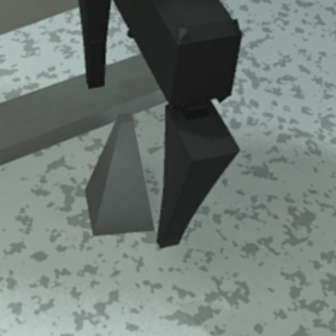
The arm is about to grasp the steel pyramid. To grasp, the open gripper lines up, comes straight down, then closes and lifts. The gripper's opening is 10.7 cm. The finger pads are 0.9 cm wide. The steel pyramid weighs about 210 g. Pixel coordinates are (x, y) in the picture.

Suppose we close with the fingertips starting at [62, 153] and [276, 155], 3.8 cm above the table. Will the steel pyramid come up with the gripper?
Yes.
